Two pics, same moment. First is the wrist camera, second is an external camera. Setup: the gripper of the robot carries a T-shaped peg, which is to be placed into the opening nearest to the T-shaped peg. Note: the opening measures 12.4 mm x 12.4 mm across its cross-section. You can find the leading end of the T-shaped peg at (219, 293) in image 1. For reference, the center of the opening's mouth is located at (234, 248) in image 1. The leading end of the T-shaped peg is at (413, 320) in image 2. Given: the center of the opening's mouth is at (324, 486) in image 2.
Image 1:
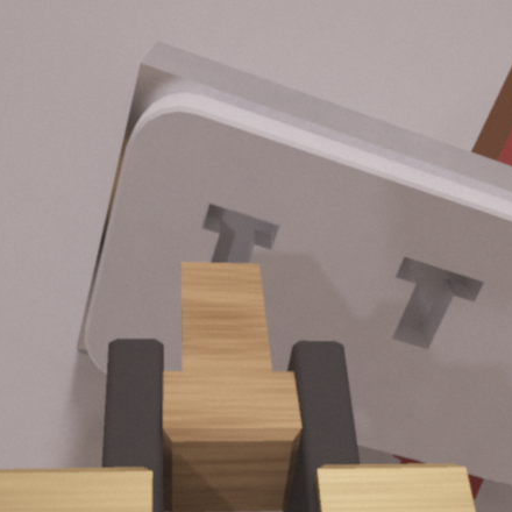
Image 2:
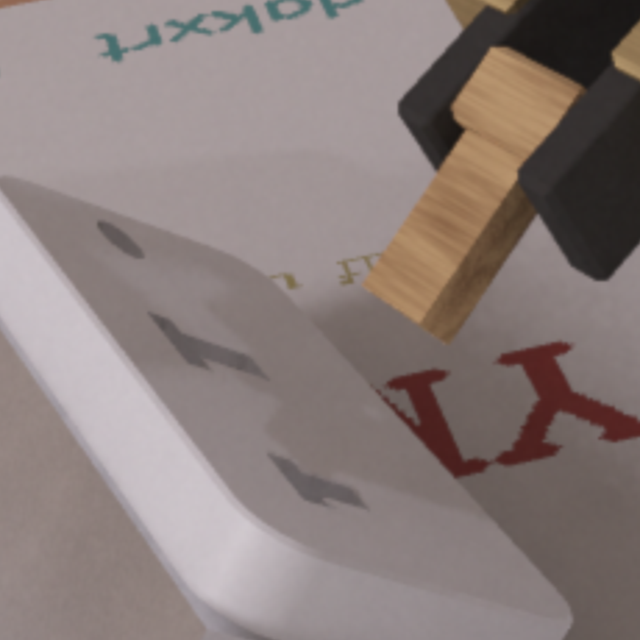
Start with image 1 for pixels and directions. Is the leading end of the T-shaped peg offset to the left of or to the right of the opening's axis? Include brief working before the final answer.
Tip at (219, 293), opening at (234, 248)
Gap along the axis ≈ 24.5 mm
Pushed straight in, it lands at (225, 235)
Its miss has a component of 10.4 px left
Scale that way ≈ 5.83 px/mm
Offset = 10.4 / 5.83 = 1.8 mm
=> Left
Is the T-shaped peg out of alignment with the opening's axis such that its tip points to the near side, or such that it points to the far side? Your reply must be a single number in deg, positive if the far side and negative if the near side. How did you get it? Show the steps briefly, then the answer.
If it were straight, the T-shaped peg would be seen about 24° from end-on
It's seen about 39° from end-on
Its rear end leans 39 - 24 = 15° to the far side, so its tip points to the near side
=> -15
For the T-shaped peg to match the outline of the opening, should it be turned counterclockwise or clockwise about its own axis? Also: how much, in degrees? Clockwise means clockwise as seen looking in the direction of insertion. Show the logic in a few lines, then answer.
Across its tip, its midline runs from (181, 292) to (256, 294)
Matched to the opening, that would run from (182, 285) to (254, 301)
So it's rolled about 14° counterclockwise
=> 14° clockwise
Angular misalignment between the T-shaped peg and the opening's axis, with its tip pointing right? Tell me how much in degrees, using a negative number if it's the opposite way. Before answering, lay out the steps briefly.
Tip at (219, 293)
30 mm back along its center line: (228, 451)
If it were straight, that would be at (207, 402)
The difference has a component of 25.3 px right
At about 8.66 px/mm, that's 25.3 / 8.66 = 2.9 mm
Its rear end leans asin(2.9 / 30) = 6° that way, so its tip points left
=> -6
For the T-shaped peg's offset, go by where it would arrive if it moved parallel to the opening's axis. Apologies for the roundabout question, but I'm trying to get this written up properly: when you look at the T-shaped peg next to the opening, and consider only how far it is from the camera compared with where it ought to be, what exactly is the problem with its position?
It's too close to the camera
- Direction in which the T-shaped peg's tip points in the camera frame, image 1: [-0.10, -0.72, 0.69]
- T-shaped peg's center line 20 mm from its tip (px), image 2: (505, 184)
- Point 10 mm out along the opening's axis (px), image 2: (361, 417)
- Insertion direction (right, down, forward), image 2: [-0.46, 0.87, 0.17]
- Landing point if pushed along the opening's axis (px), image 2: (319, 491)
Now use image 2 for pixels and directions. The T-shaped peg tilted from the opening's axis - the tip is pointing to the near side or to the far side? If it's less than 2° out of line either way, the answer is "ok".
Near side
